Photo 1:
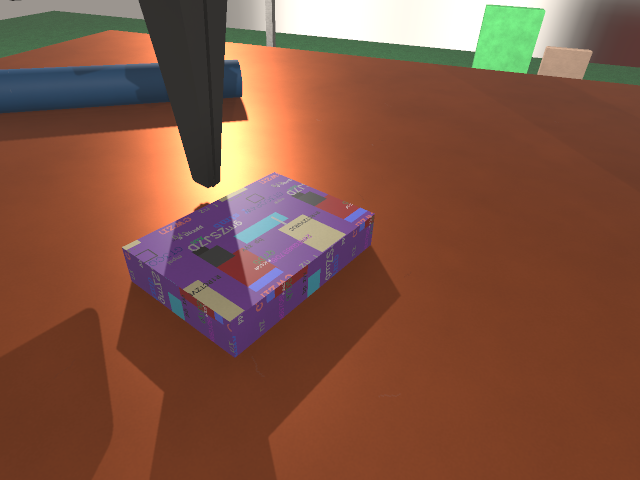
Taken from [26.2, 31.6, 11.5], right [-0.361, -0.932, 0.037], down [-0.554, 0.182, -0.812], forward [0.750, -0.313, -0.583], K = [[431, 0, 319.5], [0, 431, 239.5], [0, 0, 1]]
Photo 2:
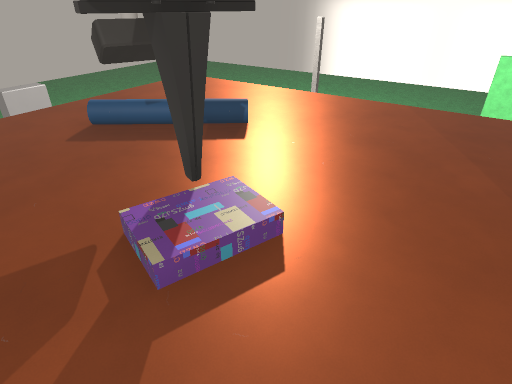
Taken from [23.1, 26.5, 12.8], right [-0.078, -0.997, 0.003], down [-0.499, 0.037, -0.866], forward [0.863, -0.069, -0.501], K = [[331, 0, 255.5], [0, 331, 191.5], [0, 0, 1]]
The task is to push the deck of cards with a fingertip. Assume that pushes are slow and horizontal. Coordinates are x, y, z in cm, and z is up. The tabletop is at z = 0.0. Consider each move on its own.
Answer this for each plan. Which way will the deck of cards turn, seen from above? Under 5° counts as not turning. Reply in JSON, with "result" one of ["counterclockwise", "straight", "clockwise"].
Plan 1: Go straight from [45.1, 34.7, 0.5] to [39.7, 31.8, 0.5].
{"result": "counterclockwise"}
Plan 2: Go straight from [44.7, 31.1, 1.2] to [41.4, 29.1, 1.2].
{"result": "straight"}
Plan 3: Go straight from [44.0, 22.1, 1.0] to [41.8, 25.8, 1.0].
{"result": "straight"}
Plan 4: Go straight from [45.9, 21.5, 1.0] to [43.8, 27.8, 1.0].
{"result": "counterclockwise"}
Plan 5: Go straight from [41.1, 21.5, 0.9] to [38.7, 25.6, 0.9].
{"result": "clockwise"}
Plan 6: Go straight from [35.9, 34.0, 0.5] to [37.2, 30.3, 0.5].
{"result": "counterclockwise"}
